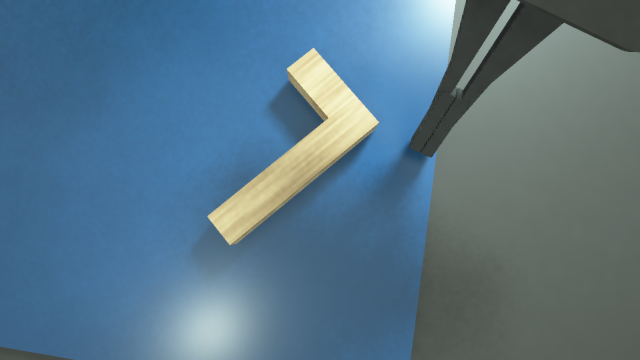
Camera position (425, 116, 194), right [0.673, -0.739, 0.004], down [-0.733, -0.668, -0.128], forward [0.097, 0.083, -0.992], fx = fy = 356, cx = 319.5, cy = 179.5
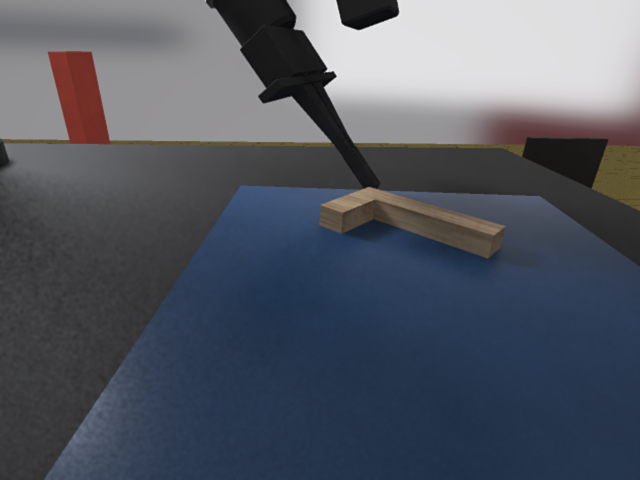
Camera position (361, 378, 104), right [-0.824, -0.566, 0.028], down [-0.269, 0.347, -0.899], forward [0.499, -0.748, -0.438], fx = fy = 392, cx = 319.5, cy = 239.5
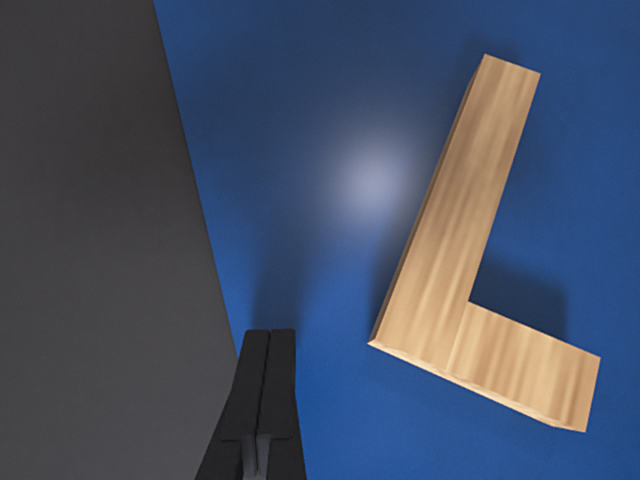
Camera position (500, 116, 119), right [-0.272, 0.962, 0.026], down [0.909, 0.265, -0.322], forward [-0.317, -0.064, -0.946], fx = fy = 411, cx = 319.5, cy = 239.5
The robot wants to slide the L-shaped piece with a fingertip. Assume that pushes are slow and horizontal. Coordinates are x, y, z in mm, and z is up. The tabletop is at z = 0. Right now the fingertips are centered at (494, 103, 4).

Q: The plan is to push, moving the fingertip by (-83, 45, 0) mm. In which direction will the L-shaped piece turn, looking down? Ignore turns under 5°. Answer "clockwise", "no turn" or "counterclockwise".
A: clockwise
